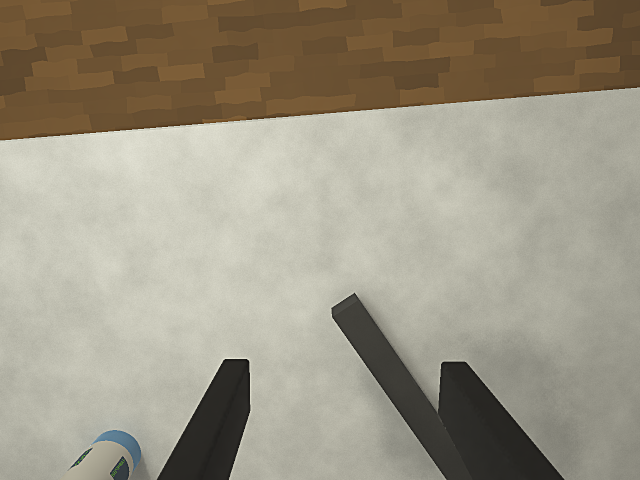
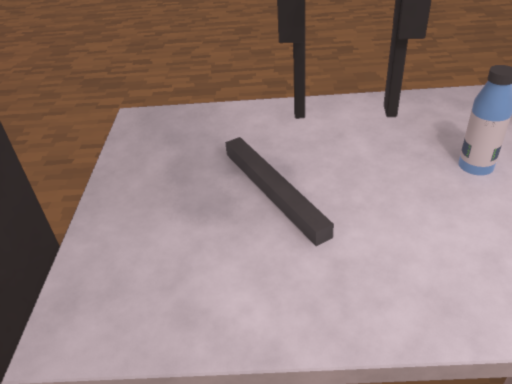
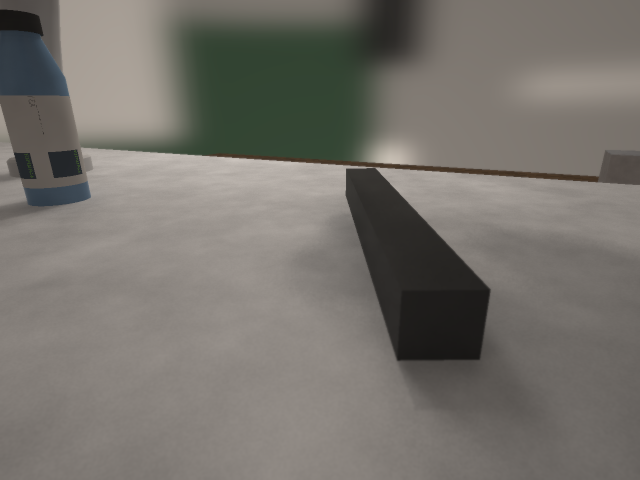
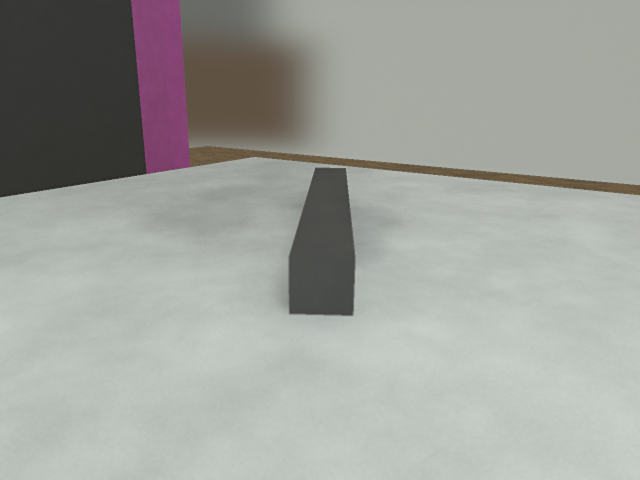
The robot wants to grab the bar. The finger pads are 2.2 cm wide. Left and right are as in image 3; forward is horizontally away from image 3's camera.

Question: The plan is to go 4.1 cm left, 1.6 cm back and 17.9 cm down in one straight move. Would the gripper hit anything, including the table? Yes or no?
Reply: Yes
